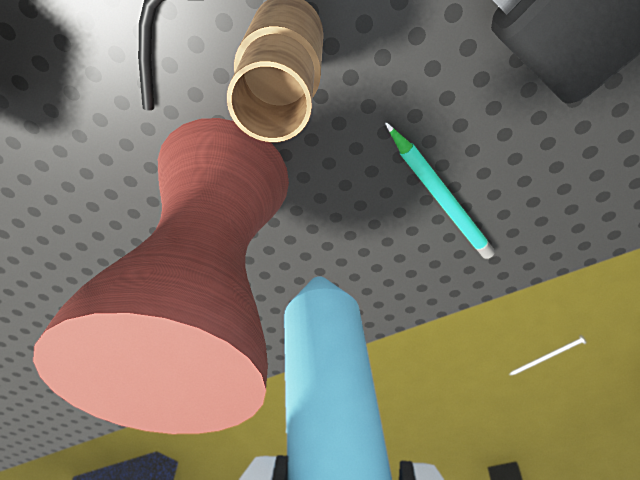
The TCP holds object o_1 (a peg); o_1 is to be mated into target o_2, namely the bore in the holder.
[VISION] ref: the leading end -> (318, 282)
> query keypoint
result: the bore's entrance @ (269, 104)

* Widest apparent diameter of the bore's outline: 77 px
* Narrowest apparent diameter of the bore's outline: 69 px
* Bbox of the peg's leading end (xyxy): [310, 276, 327, 288]
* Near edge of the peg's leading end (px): (320, 276)
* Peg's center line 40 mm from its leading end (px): (335, 437)
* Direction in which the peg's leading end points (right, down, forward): [-0.08, -0.64, 0.77]
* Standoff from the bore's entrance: 39.8 mm
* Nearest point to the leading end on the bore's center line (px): (247, 186)
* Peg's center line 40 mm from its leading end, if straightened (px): (312, 441)

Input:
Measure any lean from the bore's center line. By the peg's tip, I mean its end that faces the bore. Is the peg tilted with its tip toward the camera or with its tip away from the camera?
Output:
It's tilted 3° with its tip away from the camera.

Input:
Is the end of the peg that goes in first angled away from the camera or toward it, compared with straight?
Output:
away

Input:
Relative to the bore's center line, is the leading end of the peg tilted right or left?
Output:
Left

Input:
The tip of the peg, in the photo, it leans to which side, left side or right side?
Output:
left

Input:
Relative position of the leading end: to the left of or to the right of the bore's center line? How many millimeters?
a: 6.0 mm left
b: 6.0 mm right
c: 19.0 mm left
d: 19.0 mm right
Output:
d

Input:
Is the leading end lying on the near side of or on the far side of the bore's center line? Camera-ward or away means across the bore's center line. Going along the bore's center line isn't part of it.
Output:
Far side
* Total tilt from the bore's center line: 6°
